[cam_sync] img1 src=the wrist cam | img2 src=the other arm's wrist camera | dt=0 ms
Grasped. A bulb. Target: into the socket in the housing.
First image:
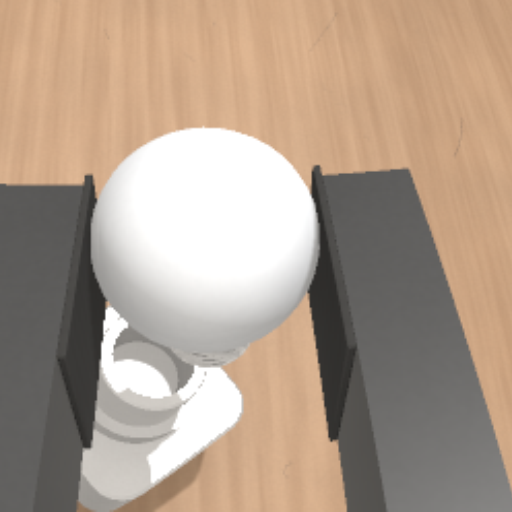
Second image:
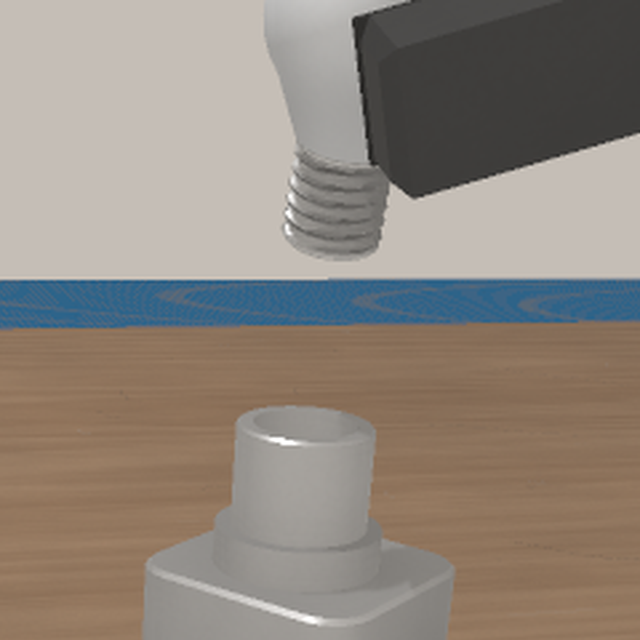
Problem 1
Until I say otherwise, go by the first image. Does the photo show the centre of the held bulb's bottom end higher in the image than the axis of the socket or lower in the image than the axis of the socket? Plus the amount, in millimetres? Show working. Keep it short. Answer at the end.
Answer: Bottom at (209, 327), socket at (154, 357)
Gap along the axis ≈ 21.4 mm
Pushed straight in, it lands at (172, 371)
Its miss has a component of 13.1 px down in the image
Scale that way ≈ 6.02 px/mm
Offset = 13.1 / 6.02 = 2.2 mm
Answer: 2.2 mm lower
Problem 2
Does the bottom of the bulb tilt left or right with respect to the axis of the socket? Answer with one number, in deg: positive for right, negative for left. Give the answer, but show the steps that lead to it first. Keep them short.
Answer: Bottom at (209, 327)
30 mm back along its center line: (203, 221)
If it were straight, that would be at (289, 225)
The difference has a component of 82.1 px left
At about 9.95 px/mm, that's 82.1 / 9.95 = 8.3 mm
Its upper end leans asin(8.3 / 30) = 16° that way, so its bottom points right
Answer: 16
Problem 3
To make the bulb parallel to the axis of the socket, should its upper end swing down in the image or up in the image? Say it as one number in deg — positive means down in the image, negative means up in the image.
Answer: 1
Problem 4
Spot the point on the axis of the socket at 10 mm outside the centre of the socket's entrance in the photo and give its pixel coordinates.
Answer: (168, 337)
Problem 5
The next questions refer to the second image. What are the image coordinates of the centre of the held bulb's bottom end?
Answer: (330, 240)
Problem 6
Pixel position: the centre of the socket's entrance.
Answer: (306, 423)
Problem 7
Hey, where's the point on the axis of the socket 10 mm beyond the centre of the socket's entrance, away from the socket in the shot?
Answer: (312, 341)
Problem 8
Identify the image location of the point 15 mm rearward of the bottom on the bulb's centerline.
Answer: (351, 115)
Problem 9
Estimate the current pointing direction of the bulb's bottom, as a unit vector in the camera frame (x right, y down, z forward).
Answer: [-0.12, 0.75, 0.65]
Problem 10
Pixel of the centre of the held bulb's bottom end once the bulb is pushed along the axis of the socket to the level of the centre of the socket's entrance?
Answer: (315, 416)
